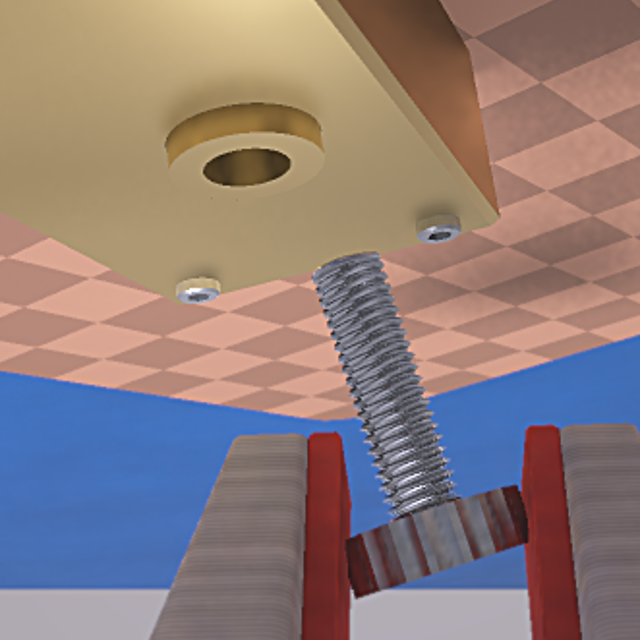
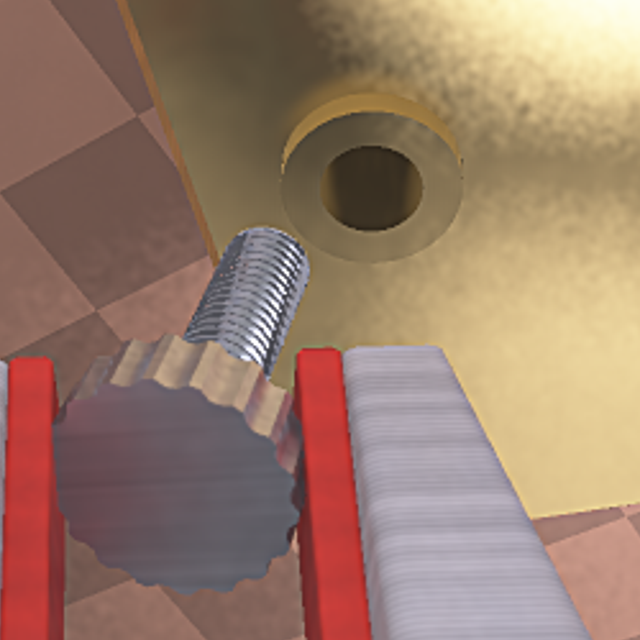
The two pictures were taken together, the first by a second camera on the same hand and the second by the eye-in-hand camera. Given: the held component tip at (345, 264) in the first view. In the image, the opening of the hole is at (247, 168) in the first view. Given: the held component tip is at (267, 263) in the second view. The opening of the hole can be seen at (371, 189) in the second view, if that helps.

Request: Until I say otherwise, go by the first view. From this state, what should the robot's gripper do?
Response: Swing the held component's rear end 9.9° left and 4.2° to the near side, pivoting on its tip. Shift the held component 6.8 mm left. Then push it straight in.
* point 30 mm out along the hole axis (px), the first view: (291, 532)
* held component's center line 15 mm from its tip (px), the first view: (404, 443)
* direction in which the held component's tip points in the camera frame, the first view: [-0.31, -0.93, 0.20]
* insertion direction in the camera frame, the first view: [-0.14, -0.95, 0.29]
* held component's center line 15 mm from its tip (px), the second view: (212, 387)
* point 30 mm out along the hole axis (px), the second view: (372, 477)
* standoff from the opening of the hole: 9.6 mm
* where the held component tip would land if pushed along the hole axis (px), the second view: (274, 186)
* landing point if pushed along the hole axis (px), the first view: (329, 155)
